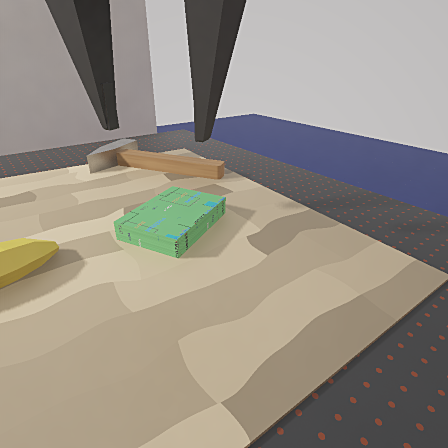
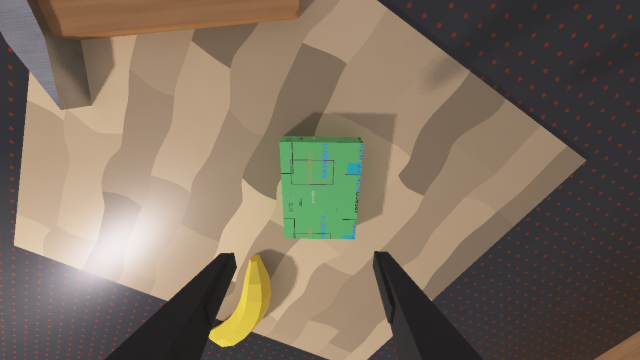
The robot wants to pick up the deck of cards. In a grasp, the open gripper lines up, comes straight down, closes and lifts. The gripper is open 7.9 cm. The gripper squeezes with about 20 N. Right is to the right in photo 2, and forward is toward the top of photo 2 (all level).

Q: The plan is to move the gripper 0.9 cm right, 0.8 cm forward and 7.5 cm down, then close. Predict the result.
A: It's held firmly, and lifts cleanly.

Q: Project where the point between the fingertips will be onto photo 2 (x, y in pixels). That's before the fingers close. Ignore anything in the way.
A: [320, 188]
